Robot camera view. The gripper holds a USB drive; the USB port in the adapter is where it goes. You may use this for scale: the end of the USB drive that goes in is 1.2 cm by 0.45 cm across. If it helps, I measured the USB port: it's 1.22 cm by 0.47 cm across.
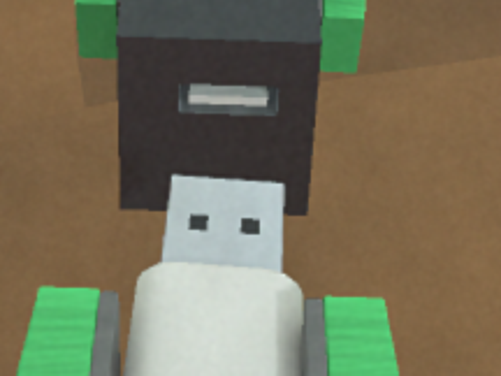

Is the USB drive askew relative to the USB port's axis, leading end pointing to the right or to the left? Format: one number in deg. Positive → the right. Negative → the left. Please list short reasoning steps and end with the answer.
Leading end at x=227, y=192
10 mm back along its center line: x=220, y=277
If it were straight, that would be at x=225, y=277
The difference has a component of 4.9 px to the left
At about 10.05 px/mm, that's 4.9 / 10.05 = 0.5 mm
Its rear end leans asin(0.5 / 10) = 3° that way, so its leading end points to the right
Final answer: 3

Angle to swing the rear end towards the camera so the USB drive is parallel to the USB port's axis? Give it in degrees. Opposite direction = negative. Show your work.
Leading end at x=227, y=192
10 mm back along its center line: x=220, y=277
If it were straight, that would be at x=225, y=277
The difference has a component of 0.1 px further from the camera
At about 6.68 px/mm, that's 0.1 / 6.68 = 0.0 mm
Its rear end leans asin(0.0 / 10) = 0° that way
Final answer: 0

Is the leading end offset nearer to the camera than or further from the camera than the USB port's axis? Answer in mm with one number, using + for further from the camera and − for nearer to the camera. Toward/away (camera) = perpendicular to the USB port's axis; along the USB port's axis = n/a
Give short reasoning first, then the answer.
Leading end at x=227, y=192, USB port at x=228, y=100
Gap along the axis ≈ 16.5 mm
Pushed straight in, it lands at x=229, y=75
Its miss has a component of 24.7 px nearer to the camera
Scale that way ≈ 6.08 px/mm
Offset = 24.7 / 6.08 = 4.1 mm
Final answer: -4.1

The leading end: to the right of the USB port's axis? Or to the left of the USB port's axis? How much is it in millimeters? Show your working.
Leading end at x=227, y=192, USB port at x=228, y=100
Gap along the axis ≈ 16.5 mm
Pushed straight in, it lands at x=229, y=75
Its miss has a component of 0.9 px to the right
Scale that way ≈ 8.24 px/mm
Offset = 0.9 / 8.24 = 0.1 mm
Final answer: 0.1 mm right

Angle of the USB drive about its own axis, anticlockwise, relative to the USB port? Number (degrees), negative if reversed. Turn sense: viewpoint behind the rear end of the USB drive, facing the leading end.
0

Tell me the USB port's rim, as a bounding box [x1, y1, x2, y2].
[178, 84, 279, 115]

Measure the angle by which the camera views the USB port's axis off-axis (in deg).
47
